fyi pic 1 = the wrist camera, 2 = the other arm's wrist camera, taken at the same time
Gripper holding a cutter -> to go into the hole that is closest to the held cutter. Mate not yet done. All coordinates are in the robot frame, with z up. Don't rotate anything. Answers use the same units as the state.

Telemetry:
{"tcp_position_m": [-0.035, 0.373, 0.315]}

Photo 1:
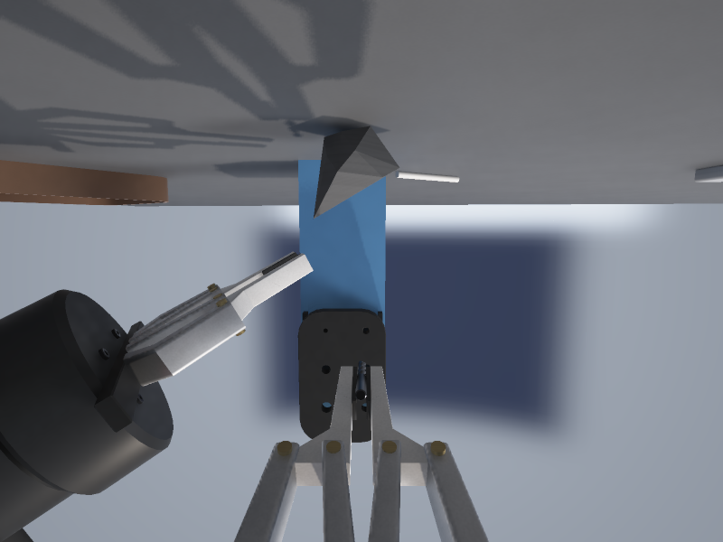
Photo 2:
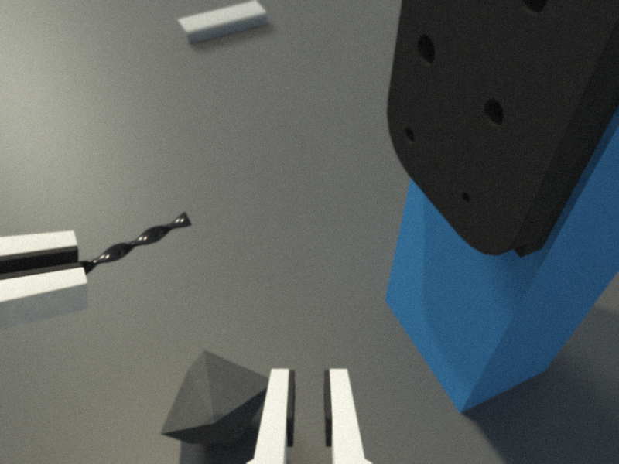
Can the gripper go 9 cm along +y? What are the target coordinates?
[-0.035, 0.463, 0.315]
